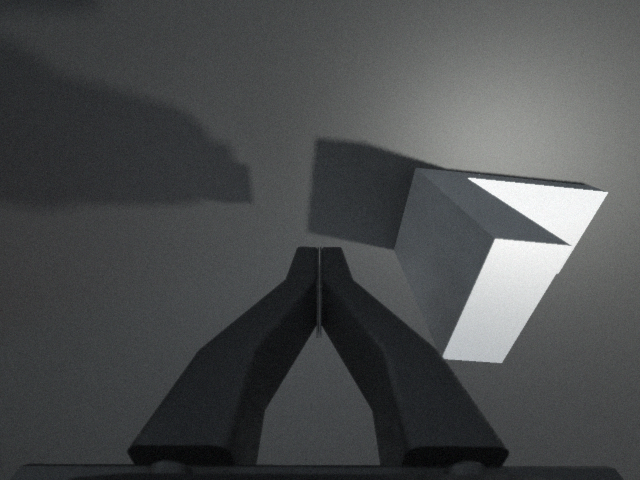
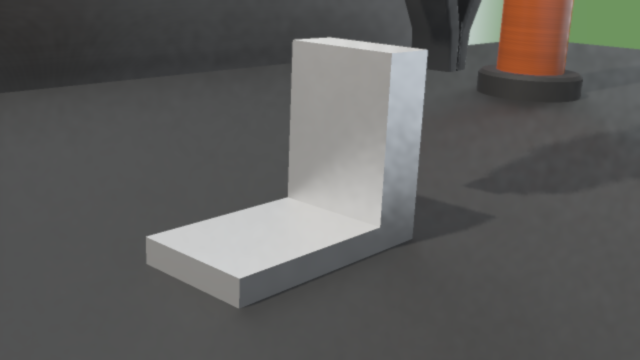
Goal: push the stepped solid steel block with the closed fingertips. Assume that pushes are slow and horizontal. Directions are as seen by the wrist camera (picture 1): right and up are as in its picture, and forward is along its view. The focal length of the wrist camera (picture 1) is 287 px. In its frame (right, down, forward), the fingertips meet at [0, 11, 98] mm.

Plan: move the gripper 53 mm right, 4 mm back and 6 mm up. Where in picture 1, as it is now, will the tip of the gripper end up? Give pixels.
[481, 252]

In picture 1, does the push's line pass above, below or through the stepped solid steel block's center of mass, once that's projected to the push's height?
Above it

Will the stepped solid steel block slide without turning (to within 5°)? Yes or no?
No

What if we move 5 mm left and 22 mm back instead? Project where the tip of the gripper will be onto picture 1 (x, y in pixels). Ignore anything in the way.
[299, 279]

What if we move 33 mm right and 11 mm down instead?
[415, 304]
